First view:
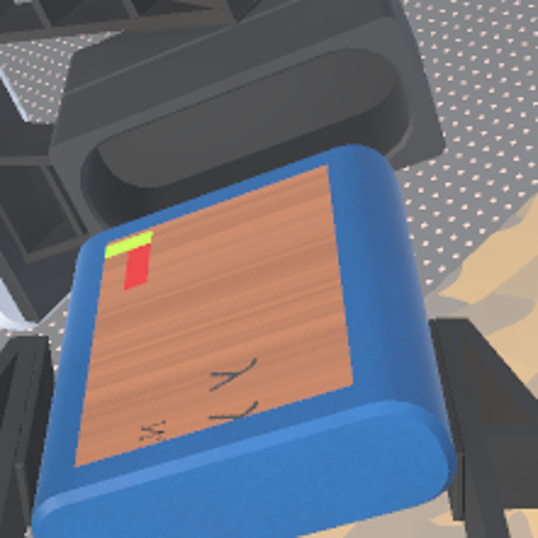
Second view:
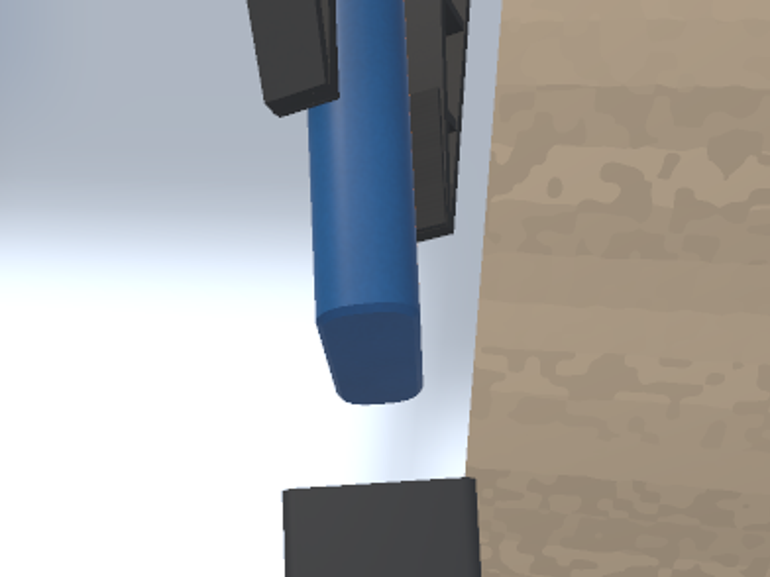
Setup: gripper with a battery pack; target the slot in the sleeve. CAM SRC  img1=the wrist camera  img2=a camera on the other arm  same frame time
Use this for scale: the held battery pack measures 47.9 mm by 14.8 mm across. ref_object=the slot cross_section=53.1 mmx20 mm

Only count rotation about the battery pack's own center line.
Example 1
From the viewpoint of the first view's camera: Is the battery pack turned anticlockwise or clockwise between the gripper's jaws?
anticlockwise
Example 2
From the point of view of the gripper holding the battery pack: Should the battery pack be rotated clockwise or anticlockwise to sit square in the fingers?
clockwise
